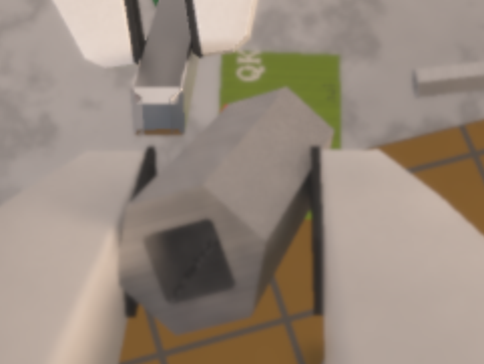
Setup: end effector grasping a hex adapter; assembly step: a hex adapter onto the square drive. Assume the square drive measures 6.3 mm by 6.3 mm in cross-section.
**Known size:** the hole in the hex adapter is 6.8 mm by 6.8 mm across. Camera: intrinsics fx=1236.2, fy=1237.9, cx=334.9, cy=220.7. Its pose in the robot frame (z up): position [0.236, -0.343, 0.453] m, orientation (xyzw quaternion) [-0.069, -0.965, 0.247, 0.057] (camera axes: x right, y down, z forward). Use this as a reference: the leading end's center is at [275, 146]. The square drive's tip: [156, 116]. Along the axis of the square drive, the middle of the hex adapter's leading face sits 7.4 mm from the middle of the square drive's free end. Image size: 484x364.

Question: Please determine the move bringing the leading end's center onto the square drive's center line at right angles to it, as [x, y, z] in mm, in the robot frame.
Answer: [14.2, -2.4, -0.3]
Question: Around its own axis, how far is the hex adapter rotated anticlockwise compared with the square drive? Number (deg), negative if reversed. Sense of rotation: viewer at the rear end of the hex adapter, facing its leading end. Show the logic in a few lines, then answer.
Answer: Across its leading end, its midline runs from [258, 95] to [293, 195]
Matched to the square drive, that would run from [275, 93] to [275, 197]
So it's rolled about 19° anticlockwise
Answer: 19
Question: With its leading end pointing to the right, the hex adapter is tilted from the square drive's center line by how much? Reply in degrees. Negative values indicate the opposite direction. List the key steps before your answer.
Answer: Leading end at [275, 146]
30 mm back along its center line: [211, 232]
If it were straight, that would be at [271, 278]
The difference has a component of 66.2 px to the left
At about 10.74 px/mm, that's 66.2 / 10.74 = 6.2 mm
Its rear end leans asin(6.2 / 30) = 12° that way, so its leading end points to the right
Answer: 12
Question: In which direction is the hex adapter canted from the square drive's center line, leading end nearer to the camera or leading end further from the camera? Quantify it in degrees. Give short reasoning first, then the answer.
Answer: Leading end at [275, 146]
30 mm back along its center line: [211, 232]
If it were straight, that would be at [271, 278]
The difference has a component of 32.6 px nearer to the camera
At about 9.36 px/mm, that's 32.6 / 9.36 = 3.5 mm
Its rear end leans asin(3.5 / 30) = 7° that way, so its leading end points further from the camera
Answer: 7° further
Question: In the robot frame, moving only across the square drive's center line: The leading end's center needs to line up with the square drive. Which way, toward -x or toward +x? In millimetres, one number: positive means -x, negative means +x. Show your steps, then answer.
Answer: Move to the right ≈ -14.3 mm, along [-0.97, 0.23, -0.09]
Move further from the camera ≈ 1.8 mm, along [0.20, 0.52, -0.83]
x: -14.3 × -0.97 + 1.8 × 0.2 = 14.2 mm
Answer: -14.2
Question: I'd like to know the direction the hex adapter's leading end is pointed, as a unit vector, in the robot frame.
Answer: [-0.32, -0.69, -0.65]
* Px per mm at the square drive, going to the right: 8.4
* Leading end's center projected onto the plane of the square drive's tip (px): [276, 120]
